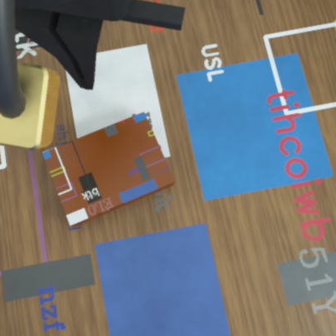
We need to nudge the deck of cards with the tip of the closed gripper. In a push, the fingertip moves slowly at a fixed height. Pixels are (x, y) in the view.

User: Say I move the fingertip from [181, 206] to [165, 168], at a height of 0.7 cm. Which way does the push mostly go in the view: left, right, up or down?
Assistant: up

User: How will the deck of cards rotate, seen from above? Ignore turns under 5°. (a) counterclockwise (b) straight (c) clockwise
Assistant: a
